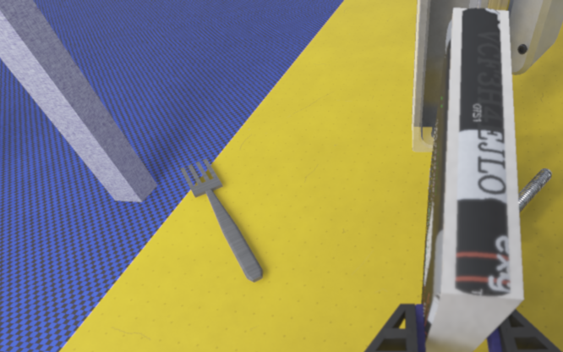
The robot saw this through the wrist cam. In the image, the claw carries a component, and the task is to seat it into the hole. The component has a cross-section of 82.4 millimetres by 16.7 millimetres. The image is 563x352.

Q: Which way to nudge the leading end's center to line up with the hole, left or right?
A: left

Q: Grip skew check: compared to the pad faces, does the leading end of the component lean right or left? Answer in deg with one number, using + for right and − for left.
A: 6

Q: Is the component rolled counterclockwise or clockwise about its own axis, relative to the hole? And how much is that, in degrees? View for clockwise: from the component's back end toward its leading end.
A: 0°

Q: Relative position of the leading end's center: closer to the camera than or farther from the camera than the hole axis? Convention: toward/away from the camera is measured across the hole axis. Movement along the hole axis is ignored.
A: closer

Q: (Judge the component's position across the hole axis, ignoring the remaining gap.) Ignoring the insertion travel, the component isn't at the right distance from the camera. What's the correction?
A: Move it farther from the camera.

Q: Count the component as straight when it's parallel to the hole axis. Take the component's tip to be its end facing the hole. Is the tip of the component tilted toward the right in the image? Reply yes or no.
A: yes

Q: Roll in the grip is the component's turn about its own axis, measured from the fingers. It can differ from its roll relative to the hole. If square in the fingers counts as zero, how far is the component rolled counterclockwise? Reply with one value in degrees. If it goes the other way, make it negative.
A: 0

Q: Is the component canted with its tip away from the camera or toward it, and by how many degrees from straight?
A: Tip toward the camera, 7°

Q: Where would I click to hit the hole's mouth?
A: (446, 71)

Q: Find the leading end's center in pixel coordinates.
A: (459, 119)

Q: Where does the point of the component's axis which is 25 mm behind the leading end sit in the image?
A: (457, 175)

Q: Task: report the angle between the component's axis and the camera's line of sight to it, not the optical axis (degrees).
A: 46

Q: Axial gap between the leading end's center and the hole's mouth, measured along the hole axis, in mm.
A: 36 mm

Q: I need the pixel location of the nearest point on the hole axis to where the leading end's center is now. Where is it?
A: (451, 128)

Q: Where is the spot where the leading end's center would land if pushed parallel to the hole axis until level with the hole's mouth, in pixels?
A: (452, 62)

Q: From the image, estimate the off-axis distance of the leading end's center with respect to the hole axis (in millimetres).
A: 4
